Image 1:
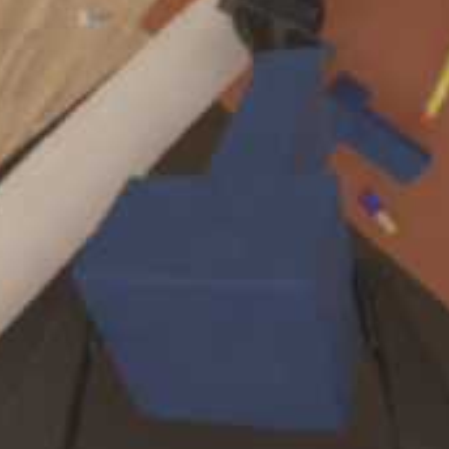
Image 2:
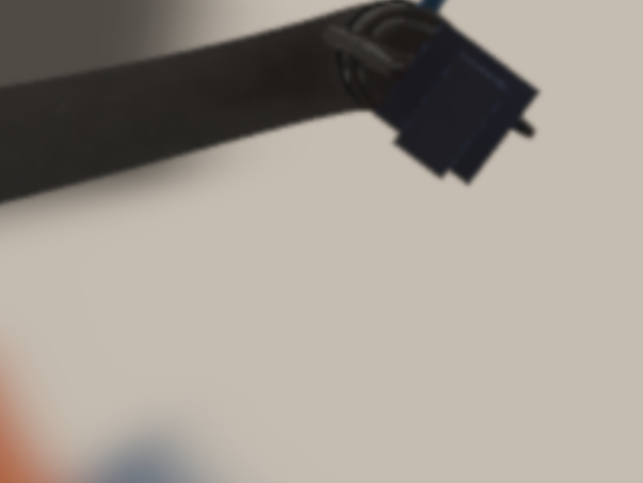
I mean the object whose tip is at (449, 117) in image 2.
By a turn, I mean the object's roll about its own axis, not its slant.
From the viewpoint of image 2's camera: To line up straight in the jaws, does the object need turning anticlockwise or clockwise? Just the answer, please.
Anticlockwise

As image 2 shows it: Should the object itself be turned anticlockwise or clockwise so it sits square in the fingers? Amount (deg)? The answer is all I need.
Anticlockwise, 12.1°

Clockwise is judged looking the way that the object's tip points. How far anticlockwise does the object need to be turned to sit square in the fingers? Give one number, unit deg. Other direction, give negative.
-12.1

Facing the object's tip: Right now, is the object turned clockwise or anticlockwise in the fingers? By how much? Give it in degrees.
Clockwise, 12.1°
